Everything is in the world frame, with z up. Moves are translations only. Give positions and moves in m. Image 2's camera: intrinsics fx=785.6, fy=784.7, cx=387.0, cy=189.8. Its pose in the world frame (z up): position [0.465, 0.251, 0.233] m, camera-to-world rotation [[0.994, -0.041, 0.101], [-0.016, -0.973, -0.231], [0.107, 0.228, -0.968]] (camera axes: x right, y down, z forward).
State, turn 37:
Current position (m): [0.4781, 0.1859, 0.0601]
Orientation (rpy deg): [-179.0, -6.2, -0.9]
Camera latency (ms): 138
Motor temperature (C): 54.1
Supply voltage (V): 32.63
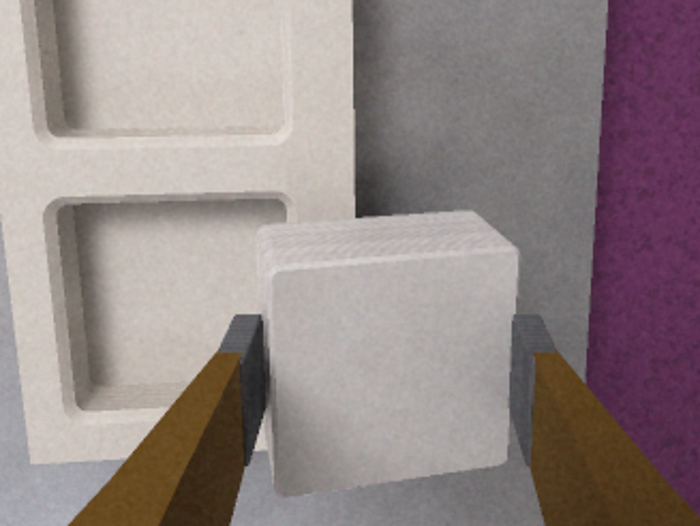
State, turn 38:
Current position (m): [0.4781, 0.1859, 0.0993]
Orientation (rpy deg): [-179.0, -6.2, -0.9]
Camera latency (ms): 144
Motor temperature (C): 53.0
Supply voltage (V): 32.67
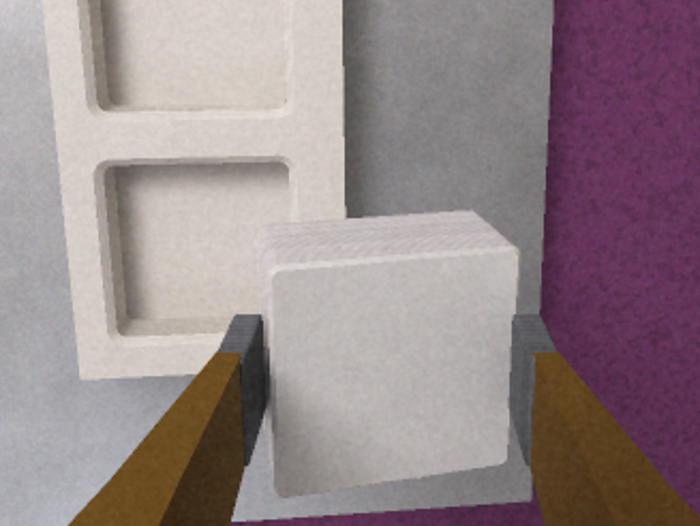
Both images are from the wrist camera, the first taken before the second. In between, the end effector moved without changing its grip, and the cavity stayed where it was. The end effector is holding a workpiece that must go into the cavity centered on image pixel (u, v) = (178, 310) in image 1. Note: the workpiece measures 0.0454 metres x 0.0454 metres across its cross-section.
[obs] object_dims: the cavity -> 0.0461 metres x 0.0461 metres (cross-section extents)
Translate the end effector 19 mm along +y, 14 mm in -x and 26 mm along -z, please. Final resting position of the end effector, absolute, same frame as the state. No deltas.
[0.4641, 0.2049, 0.0733]
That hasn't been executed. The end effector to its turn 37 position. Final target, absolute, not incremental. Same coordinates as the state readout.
[0.4781, 0.1859, 0.0601]
